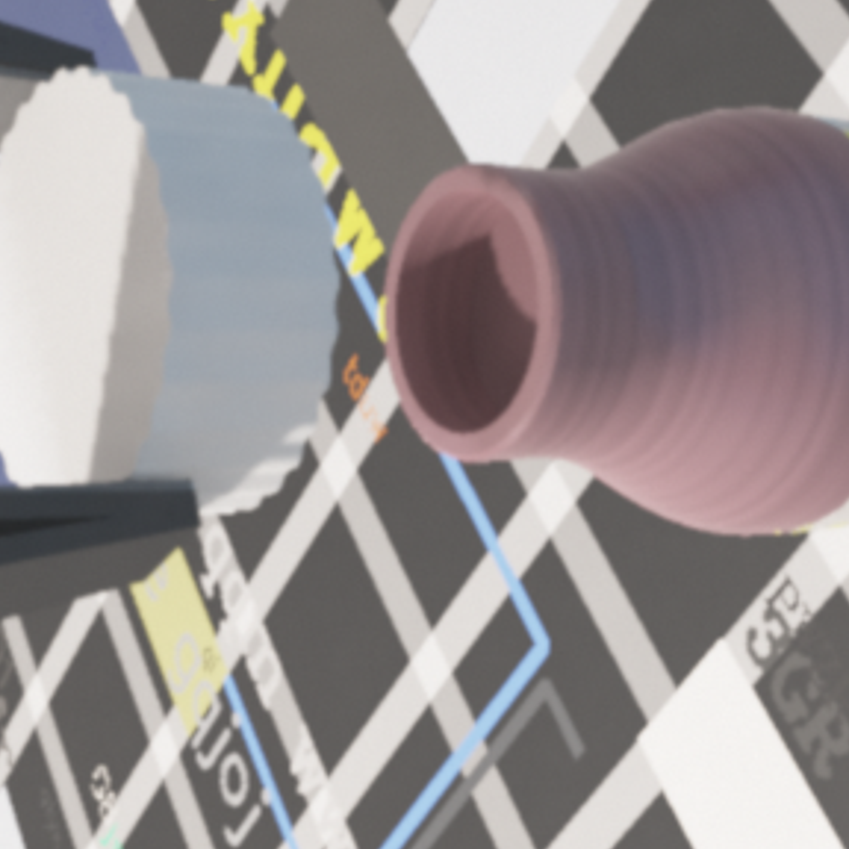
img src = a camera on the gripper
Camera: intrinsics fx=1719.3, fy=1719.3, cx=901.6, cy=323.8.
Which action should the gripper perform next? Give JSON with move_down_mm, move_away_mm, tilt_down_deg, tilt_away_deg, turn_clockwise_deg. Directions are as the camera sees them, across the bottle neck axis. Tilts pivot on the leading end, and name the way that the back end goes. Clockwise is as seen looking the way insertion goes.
{"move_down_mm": 0.3, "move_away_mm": 0.4, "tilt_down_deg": -1, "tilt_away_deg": 0, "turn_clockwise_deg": 0}
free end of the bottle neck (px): [463, 311]
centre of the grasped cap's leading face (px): [225, 299]
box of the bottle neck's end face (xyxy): [384, 167, 551, 454]
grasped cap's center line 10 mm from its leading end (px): [110, 296]
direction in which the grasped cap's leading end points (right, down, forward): [0.66, 0.01, 0.75]
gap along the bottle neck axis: 24.7 mm
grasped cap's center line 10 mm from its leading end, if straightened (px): [110, 295]
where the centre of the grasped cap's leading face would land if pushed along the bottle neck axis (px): [465, 308]
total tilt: 1°
